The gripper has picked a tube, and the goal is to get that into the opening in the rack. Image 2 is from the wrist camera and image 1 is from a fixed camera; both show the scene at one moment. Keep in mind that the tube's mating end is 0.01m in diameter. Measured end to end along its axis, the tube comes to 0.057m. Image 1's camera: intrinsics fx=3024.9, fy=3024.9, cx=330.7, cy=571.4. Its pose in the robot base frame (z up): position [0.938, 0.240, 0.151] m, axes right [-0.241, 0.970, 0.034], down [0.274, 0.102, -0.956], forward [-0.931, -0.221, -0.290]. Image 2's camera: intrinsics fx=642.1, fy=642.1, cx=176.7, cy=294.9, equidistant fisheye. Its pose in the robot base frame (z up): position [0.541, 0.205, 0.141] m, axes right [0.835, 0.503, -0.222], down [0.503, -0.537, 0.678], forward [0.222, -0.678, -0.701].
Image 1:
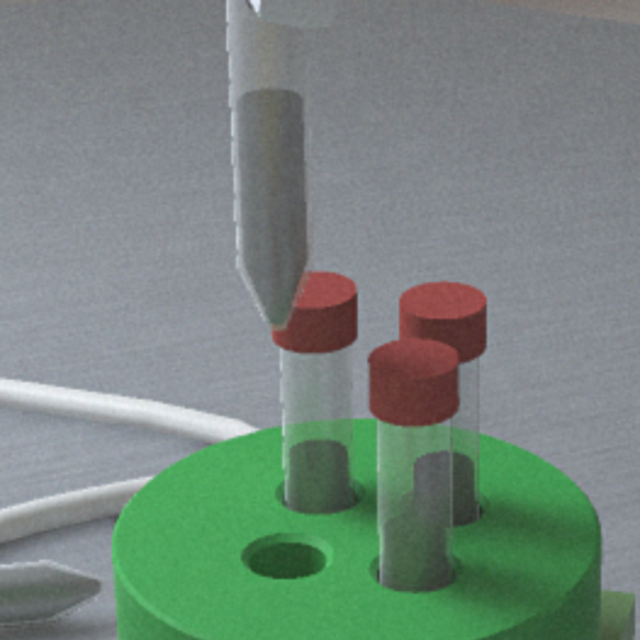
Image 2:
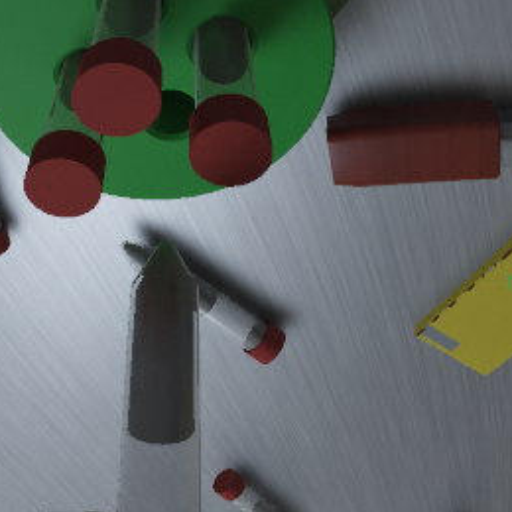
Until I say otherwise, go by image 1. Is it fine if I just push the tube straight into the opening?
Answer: Yes. It's lined up and straight, so slide it straight in.
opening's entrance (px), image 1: (287, 555)
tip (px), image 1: (277, 326)
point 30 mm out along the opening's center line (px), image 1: (280, 360)
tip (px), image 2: (166, 245)
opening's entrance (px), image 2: (171, 115)
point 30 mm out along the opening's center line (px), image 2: (167, 222)
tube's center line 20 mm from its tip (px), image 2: (162, 352)
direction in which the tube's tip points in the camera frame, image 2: [0.01, -0.78, 0.63]
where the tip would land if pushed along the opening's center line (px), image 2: (170, 115)
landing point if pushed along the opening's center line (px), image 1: (286, 555)
